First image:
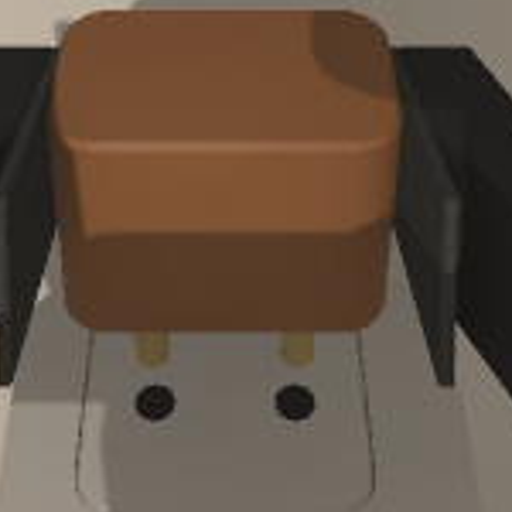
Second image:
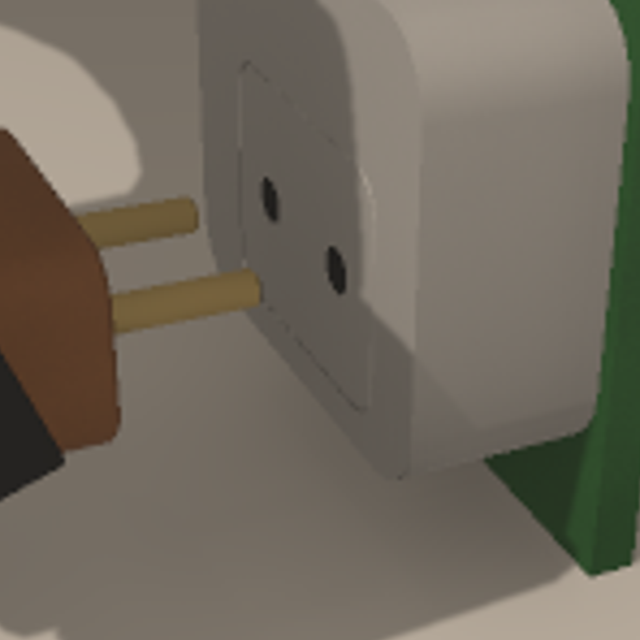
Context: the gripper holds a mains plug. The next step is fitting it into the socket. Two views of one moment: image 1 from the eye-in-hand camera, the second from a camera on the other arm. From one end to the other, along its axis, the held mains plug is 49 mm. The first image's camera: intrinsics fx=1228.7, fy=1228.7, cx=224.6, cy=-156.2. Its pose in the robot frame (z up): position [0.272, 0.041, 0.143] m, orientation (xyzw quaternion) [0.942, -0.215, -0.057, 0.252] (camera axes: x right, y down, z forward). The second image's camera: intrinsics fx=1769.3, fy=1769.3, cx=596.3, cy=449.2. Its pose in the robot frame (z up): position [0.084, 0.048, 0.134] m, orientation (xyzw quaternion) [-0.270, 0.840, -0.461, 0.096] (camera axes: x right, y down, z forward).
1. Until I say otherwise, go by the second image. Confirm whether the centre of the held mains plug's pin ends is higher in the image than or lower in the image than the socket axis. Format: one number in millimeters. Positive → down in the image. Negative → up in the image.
0.0

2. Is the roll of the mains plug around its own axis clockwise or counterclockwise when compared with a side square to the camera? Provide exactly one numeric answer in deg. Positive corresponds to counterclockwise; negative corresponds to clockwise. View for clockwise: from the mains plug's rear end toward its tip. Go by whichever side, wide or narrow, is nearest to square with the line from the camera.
-29
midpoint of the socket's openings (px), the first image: (225, 402)
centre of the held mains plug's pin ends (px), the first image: (225, 356)
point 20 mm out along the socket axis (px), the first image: (225, 302)
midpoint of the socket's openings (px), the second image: (302, 234)
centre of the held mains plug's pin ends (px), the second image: (224, 249)
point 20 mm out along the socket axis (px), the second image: (135, 265)
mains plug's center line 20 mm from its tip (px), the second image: (50, 281)
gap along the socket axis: 9.6 mm
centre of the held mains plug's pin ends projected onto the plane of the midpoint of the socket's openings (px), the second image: (302, 234)
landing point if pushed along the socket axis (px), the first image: (225, 402)
